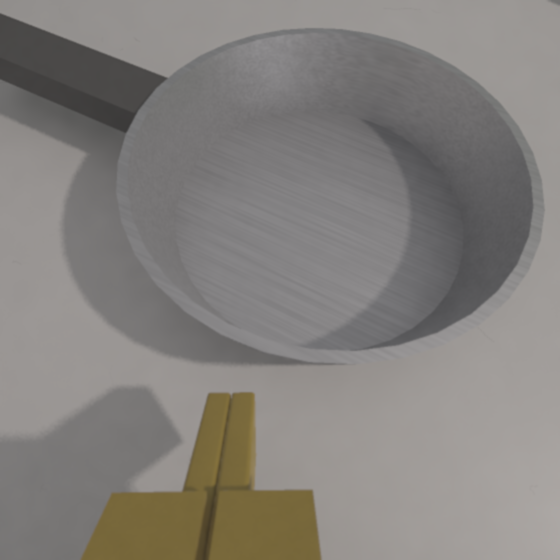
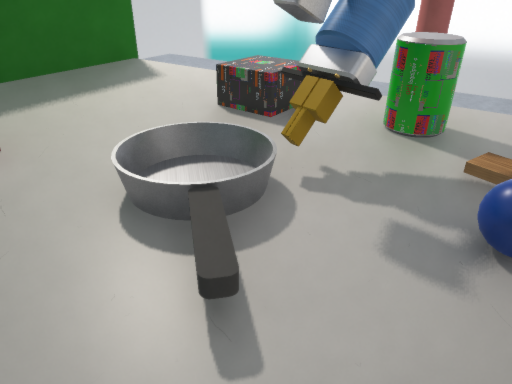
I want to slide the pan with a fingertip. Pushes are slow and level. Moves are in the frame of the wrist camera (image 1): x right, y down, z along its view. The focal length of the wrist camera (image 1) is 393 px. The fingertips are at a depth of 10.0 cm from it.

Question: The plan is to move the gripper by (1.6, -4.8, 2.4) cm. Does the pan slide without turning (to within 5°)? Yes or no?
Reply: Yes

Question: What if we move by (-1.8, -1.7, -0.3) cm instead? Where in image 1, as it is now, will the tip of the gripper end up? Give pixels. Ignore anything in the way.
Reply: (158, 359)

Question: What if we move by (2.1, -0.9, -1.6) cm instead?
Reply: (323, 408)

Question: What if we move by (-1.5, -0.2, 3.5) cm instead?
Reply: (201, 381)

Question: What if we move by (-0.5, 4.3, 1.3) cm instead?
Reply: (220, 558)

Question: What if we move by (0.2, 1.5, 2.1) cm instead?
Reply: (246, 449)

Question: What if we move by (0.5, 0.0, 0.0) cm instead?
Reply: (252, 425)

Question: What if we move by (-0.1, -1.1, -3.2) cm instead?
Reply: (204, 431)
